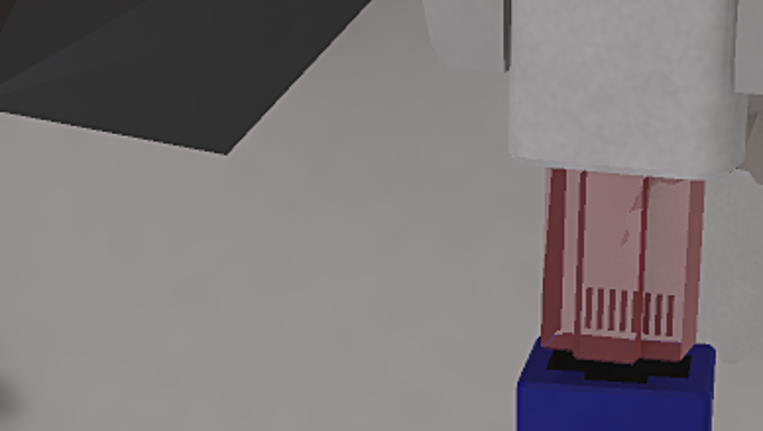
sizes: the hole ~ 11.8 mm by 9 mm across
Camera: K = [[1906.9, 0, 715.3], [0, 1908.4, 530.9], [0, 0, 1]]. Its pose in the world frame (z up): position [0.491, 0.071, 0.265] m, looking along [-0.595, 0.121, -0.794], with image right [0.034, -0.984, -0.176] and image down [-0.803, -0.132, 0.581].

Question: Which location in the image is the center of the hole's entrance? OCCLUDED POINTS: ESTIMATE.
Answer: (620, 362)

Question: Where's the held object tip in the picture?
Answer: (619, 346)

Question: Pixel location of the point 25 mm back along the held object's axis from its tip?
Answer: (633, 34)

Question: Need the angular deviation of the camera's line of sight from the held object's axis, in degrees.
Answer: 76.0°

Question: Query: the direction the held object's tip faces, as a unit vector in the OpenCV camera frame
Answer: [-0.06, 0.94, 0.33]

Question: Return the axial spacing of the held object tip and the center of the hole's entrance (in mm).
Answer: 2.3 mm

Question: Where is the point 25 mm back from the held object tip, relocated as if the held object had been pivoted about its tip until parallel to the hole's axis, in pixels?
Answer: (631, 35)

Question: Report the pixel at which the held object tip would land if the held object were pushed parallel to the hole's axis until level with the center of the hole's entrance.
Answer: (618, 373)

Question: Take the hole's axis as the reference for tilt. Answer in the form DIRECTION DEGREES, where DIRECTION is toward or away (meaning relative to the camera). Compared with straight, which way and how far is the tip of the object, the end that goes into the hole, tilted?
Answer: toward 2.3

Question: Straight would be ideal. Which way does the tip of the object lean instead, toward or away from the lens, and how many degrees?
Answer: Toward the lens, 2.3°

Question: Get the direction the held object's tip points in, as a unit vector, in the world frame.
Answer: [-0.96, -0.03, 0.30]

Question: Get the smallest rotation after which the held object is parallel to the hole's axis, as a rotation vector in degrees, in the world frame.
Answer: [0, -2, 0]

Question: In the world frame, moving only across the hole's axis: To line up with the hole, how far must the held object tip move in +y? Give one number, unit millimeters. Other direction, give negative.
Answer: 0.5

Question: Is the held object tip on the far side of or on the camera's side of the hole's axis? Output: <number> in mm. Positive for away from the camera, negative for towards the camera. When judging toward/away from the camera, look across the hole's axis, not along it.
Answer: -3.3

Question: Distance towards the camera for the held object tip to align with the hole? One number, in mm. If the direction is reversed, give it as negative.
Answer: -3.3

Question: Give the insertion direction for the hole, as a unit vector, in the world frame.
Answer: [-0.97, -0.02, 0.26]

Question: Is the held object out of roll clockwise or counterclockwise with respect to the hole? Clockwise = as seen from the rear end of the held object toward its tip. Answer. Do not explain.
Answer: Clockwise

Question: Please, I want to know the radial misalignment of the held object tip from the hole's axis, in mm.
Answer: 3.3 mm
